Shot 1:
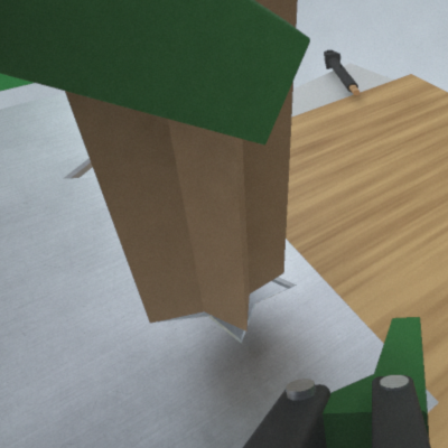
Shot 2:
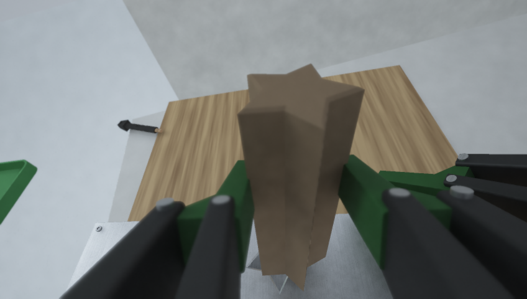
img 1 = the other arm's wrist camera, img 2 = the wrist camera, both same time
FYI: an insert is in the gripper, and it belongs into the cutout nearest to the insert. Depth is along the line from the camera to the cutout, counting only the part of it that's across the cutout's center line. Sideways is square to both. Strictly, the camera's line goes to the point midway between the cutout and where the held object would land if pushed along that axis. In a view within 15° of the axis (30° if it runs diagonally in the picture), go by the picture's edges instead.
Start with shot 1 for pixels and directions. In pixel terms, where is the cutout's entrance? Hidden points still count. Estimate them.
(226, 285)

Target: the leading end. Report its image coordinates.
(213, 283)

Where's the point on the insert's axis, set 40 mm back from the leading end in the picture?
(196, 165)

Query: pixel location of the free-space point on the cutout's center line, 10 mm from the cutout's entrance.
(219, 267)

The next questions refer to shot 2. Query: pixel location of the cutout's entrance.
(278, 255)

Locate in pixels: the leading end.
(291, 256)

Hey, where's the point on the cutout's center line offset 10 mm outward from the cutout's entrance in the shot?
(277, 250)

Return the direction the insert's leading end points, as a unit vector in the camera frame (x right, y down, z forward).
[0.06, 0.74, 0.67]

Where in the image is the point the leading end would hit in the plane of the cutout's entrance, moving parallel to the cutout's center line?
(290, 263)

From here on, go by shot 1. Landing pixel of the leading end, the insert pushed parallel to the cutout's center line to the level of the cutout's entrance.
(224, 309)

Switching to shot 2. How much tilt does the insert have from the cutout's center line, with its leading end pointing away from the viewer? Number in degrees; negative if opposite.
-9

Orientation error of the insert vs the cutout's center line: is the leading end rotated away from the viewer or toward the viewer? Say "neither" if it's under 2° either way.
Toward

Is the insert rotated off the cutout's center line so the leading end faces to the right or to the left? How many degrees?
Left, 1°

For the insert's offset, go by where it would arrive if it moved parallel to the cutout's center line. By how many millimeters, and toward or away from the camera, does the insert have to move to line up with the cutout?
5.0 mm away from the camera.

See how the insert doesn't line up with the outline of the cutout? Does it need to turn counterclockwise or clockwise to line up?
clockwise
